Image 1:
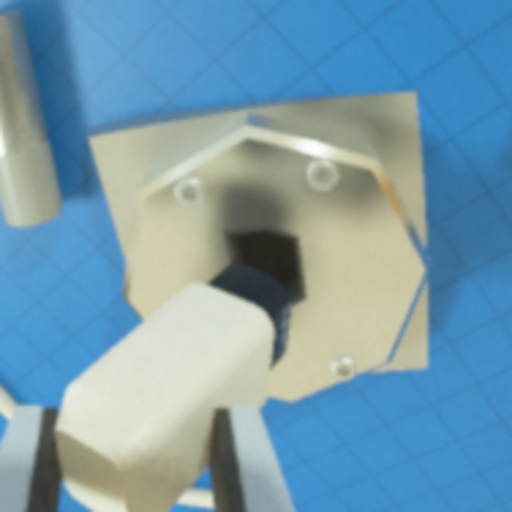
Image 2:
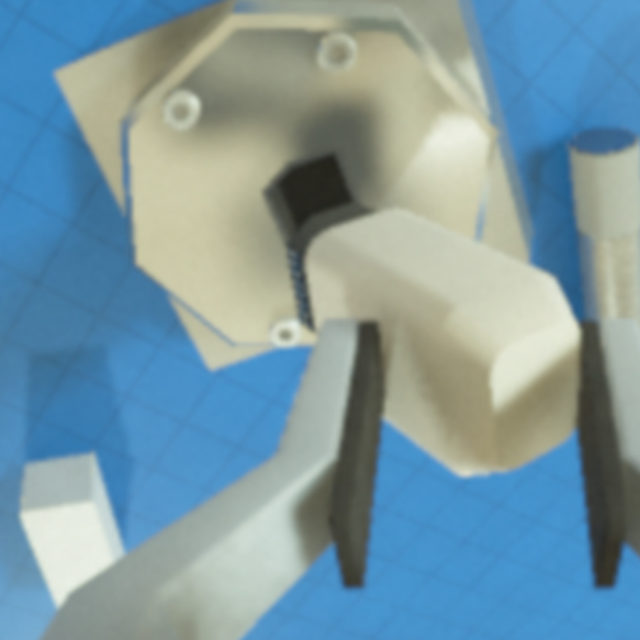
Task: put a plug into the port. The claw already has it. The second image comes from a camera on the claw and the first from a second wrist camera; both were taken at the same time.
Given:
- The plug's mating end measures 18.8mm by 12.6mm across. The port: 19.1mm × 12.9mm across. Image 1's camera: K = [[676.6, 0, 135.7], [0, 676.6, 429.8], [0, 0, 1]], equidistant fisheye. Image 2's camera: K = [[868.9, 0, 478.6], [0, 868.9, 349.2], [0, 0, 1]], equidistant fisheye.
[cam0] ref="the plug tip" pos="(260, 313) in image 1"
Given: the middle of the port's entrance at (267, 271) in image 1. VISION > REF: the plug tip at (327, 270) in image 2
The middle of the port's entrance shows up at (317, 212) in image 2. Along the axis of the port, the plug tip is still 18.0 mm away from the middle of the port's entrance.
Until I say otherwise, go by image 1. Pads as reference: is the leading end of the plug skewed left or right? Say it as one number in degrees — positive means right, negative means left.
39
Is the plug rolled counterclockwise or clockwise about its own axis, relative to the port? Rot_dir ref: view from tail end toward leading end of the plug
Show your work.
Across its leading end, its midline runs from (232, 300) to (290, 325)
Matched to the port, that would run from (233, 307) to (290, 318)
So it's rolled about 14° clockwise
Answer: clockwise
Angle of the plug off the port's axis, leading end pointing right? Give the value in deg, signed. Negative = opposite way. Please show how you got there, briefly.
Leading end at (260, 313)
30 mm back along its center line: (163, 408)
If it were straight, that would be at (252, 417)
The difference has a component of 91.0 px left
At about 6.44 px/mm, that's 91.0 / 6.44 = 14.1 mm
Its tail end leans asin(14.1 / 30) = 28° that way, so its leading end points right
Answer: 28
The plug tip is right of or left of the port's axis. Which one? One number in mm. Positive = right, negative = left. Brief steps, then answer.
Leading end at (260, 313), port at (267, 271)
Gap along the axis ≈ 18.0 mm
Pushed straight in, it lands at (264, 267)
Its miss has a component of 3.7 px left
Scale that way ≈ 4.8 px/mm
Offset = 3.7 / 4.8 = 0.8 mm
Answer: -0.8
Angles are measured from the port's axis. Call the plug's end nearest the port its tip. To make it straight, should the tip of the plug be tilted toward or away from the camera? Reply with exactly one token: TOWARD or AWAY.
AWAY
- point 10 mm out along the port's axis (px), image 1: (266, 295)
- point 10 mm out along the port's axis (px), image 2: (319, 240)
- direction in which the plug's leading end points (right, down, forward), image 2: [-0.62, -0.37, 0.69]
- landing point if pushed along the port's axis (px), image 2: (322, 216)
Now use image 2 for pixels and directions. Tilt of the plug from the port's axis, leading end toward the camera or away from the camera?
away
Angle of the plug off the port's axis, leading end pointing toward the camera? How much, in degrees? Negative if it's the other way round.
-9
